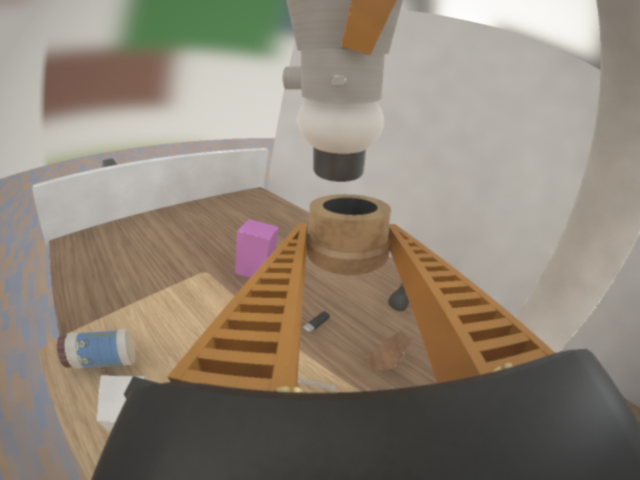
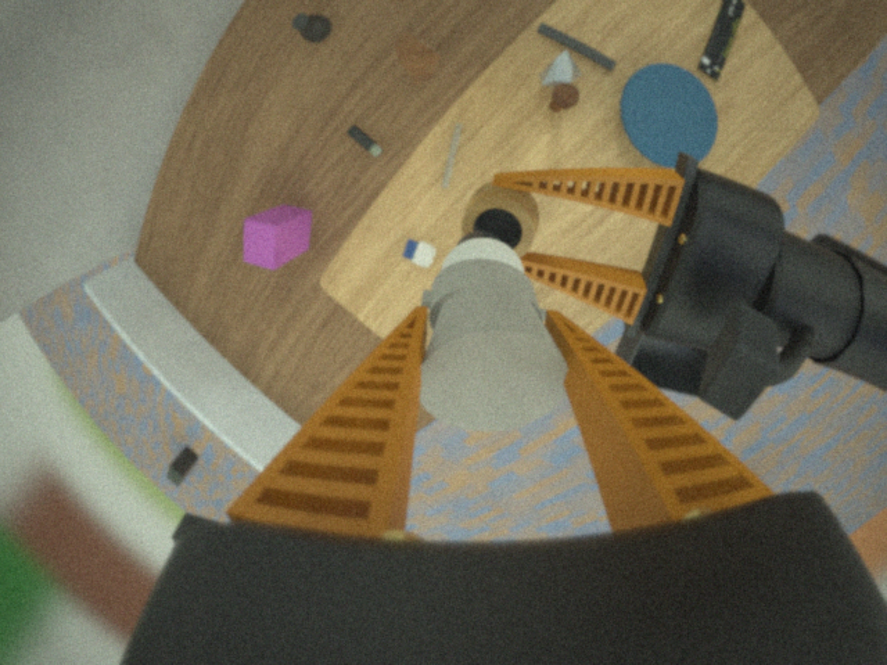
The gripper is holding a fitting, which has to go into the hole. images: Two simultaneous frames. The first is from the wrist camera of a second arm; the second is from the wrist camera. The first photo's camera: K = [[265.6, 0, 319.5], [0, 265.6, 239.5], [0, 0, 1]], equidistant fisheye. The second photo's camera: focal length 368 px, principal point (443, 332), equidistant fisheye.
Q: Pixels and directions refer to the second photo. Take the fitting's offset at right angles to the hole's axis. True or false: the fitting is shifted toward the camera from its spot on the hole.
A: False

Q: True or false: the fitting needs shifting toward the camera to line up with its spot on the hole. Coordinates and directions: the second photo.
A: True

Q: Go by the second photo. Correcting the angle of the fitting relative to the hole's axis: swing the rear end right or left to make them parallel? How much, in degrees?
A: Left, 13°

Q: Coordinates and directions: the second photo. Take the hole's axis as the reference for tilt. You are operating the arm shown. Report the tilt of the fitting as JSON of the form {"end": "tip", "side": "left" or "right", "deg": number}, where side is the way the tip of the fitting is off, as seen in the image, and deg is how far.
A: {"end": "tip", "side": "left", "deg": 13}

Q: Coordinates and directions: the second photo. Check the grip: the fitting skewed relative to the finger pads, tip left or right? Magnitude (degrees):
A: 0°

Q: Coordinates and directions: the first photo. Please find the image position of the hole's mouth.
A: (350, 205)

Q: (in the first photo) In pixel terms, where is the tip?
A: (338, 171)

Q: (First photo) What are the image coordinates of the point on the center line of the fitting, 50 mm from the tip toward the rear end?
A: (343, 51)

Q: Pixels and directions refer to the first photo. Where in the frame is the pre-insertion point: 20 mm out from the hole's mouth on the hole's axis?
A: (352, 158)

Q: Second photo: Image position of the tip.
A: (479, 251)

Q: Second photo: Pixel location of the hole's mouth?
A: (497, 231)

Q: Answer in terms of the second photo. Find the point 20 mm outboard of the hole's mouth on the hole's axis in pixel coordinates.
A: (491, 250)

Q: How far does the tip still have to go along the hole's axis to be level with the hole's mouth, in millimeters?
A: 14 mm

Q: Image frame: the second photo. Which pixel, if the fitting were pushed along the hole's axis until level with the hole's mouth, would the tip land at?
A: (484, 238)

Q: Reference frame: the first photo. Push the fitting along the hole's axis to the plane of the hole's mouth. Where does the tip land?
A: (337, 201)
